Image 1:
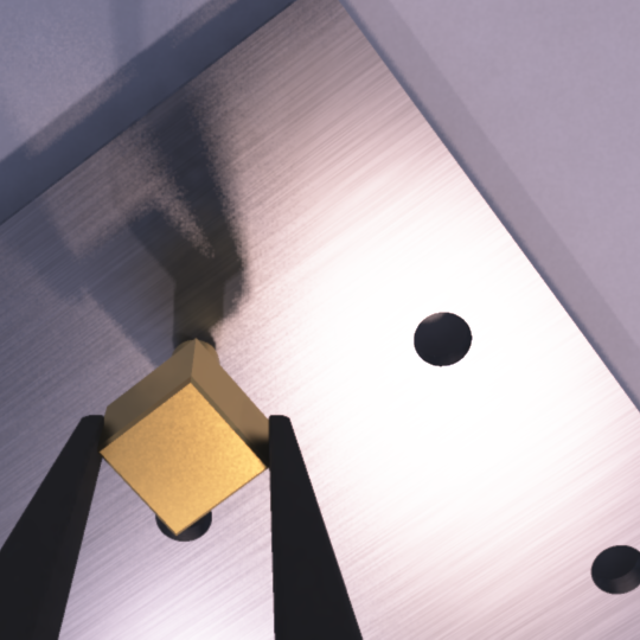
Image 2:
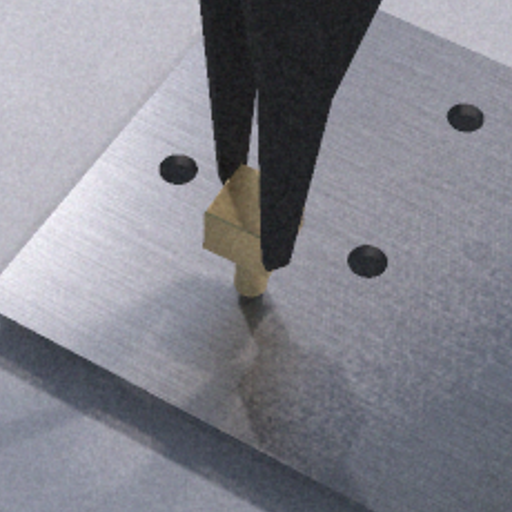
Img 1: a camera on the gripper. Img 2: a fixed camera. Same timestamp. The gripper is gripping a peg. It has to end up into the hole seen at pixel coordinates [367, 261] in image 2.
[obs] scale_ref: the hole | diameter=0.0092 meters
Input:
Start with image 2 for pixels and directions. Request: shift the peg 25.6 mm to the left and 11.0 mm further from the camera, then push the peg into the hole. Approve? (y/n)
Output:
No. That move goes the wrong way. Shift the peg 25.6 mm to the right and 11.0 mm further from the camera. Then push it straight in.

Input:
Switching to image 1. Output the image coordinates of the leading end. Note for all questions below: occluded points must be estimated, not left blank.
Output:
(195, 360)

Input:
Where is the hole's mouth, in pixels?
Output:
(183, 516)

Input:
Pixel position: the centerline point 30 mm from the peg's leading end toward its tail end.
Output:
(183, 457)

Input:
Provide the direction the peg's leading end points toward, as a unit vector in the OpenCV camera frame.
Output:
[0.00, -0.25, 0.97]

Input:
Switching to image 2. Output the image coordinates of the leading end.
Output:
(250, 285)

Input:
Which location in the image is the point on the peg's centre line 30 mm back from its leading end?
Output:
(255, 203)

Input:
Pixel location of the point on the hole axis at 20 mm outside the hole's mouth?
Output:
(374, 207)

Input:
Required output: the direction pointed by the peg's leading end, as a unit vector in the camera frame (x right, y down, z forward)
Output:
[-0.05, 0.64, 0.76]

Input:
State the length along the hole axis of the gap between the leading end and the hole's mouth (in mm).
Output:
1.6 mm

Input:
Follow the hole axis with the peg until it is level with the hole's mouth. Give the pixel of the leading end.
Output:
(250, 289)

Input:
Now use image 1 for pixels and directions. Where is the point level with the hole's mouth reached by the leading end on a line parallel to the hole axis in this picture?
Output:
(195, 356)

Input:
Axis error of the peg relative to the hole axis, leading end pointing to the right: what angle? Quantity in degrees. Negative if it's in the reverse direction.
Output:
0
